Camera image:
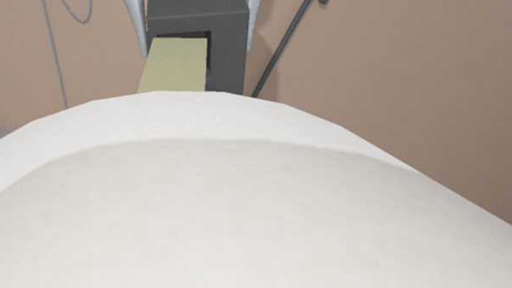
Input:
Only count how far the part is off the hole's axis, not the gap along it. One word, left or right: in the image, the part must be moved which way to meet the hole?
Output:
right

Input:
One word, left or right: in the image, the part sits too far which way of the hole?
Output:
left

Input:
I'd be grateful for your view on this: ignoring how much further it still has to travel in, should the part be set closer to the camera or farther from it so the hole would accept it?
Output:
farther

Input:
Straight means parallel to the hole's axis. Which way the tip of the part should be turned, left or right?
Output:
It should be turned to the left.
